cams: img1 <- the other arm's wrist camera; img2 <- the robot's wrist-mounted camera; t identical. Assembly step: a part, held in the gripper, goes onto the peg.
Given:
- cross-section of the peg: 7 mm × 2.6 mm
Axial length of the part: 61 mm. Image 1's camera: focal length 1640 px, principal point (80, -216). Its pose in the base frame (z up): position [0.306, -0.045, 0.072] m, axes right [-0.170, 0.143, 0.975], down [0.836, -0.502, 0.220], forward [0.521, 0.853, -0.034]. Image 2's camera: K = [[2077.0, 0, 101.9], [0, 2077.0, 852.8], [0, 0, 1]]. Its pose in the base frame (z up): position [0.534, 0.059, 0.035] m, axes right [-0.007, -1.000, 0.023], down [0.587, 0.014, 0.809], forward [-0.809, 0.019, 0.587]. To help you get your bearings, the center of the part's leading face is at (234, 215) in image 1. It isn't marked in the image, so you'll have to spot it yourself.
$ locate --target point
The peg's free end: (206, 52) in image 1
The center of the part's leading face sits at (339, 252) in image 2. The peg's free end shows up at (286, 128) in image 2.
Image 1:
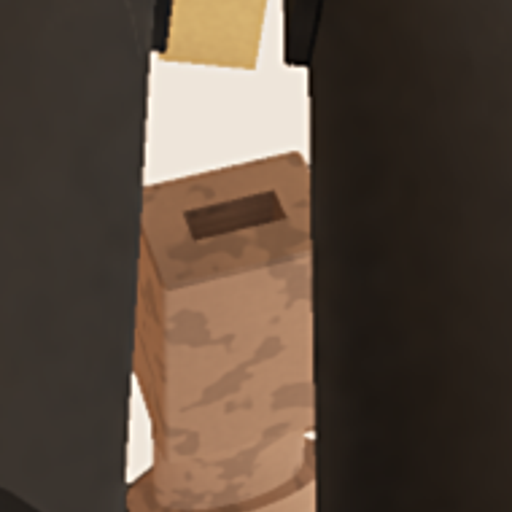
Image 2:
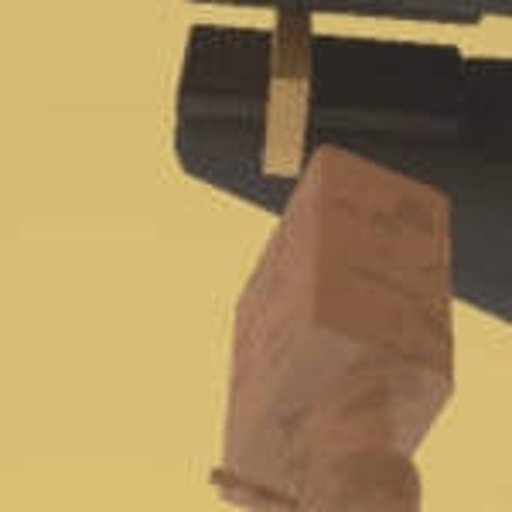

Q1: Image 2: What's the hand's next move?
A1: Swing the part's back end 6 degrees towards the camera, pivoting on its leading end. Roll it 19 degrees counterclockwise, as seen from its back end. Move the part 4.0 mm left and 3.8 mm towards the camera. Then push it straight on.
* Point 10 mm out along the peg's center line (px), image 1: (192, 147)
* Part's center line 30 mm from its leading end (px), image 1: (228, 450)
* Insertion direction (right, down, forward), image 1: [0.06, -0.81, -0.58]
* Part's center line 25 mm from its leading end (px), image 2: (332, 475)
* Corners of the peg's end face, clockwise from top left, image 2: (273, 78), (309, 81), (299, 176), (263, 173)
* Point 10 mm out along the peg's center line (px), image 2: (283, 187)
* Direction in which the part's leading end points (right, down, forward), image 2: [0.09, -0.73, 0.67]
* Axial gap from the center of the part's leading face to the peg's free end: 12.1 mm
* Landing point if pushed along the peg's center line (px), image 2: (340, 178)
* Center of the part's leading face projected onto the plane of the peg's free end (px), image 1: (254, 101)
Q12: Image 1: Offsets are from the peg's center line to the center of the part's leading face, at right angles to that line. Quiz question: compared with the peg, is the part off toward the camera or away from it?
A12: Toward it
